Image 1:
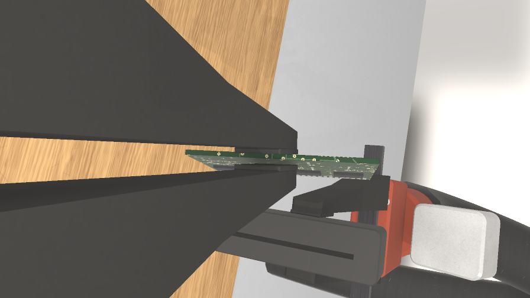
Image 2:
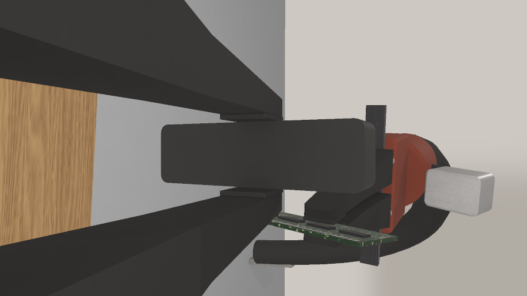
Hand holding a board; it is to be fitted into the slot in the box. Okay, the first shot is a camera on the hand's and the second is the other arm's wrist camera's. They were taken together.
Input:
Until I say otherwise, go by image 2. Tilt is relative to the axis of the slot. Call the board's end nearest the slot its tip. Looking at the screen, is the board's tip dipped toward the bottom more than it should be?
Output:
No
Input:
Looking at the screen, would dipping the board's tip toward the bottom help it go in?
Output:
Yes
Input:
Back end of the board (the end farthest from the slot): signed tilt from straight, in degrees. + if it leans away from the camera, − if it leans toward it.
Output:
-10.8°
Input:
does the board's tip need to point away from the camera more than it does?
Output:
no
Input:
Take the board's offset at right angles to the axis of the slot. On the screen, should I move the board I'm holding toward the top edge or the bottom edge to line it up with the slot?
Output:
top
